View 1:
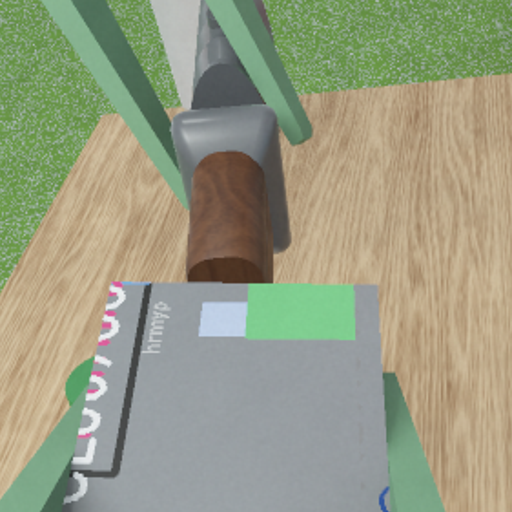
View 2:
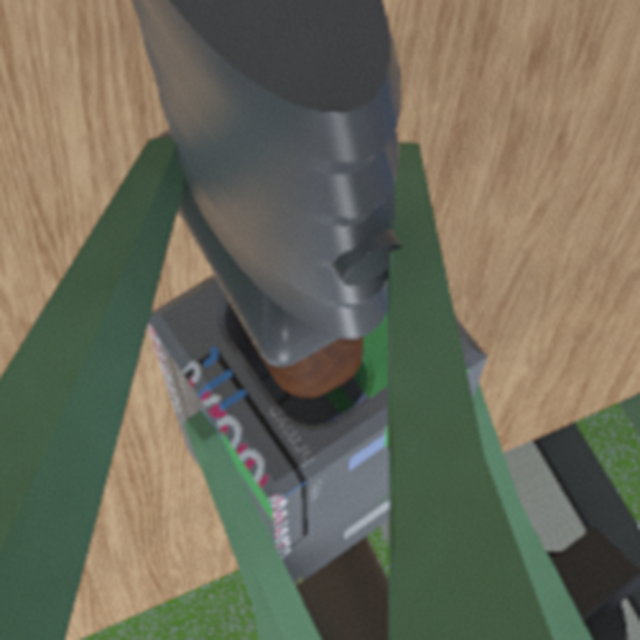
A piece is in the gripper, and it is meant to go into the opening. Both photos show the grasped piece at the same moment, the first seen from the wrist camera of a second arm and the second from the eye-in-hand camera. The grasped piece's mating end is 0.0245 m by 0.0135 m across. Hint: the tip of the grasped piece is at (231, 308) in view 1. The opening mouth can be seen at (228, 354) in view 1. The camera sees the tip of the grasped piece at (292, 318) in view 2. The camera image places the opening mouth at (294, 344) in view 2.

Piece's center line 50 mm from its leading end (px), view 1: (236, 140)
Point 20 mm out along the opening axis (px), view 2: (293, 292)
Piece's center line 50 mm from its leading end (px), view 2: (269, 153)
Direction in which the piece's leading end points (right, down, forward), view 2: [0.01, 0.44, 0.90]
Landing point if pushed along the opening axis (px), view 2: (293, 345)
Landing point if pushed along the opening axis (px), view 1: (227, 354)
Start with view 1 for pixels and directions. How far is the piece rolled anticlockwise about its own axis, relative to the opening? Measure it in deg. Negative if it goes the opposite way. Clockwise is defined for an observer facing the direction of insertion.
-5
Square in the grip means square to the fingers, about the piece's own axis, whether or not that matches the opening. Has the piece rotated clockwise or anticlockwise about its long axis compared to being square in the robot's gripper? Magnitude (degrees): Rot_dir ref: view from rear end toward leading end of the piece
Anticlockwise, 32°
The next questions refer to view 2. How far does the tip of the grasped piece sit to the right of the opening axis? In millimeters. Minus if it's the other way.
-0.2
